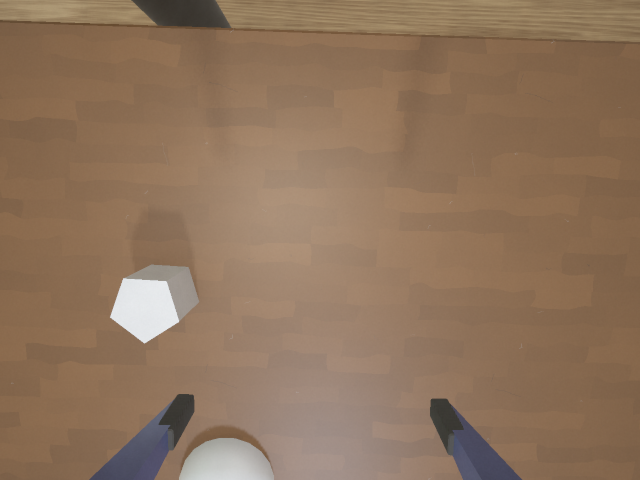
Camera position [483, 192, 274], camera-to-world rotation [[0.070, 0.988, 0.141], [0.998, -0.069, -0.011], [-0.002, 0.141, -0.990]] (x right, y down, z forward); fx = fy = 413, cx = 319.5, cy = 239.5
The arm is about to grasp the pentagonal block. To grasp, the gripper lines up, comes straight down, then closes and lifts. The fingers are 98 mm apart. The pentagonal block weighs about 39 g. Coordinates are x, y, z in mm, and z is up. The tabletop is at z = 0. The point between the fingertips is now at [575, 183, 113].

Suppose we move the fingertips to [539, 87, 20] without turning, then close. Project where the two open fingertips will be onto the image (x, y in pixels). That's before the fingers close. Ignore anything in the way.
[80, 281] and [236, 283]

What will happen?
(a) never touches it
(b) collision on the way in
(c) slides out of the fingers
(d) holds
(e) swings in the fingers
d
